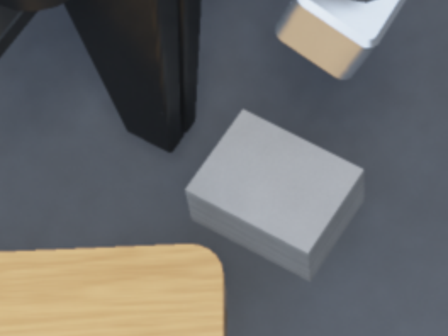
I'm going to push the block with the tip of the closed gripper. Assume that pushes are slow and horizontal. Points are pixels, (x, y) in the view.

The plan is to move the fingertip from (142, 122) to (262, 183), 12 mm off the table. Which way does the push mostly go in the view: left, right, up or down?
right

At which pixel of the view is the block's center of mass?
(276, 194)

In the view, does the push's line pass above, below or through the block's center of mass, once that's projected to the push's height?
Through it

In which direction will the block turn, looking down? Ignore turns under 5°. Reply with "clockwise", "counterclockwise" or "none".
none
